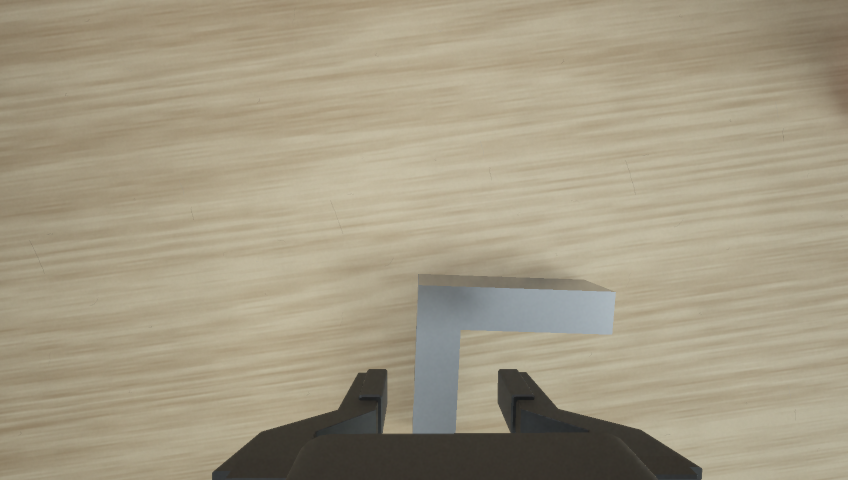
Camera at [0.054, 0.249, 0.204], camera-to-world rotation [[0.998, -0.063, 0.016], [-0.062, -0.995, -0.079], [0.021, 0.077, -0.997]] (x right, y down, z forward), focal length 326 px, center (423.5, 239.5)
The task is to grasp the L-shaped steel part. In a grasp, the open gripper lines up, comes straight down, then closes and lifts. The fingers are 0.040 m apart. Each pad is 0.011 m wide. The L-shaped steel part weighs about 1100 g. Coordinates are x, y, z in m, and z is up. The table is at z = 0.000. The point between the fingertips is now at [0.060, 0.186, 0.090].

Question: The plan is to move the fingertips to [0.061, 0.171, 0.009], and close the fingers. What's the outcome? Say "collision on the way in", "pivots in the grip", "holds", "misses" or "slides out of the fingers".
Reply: holds
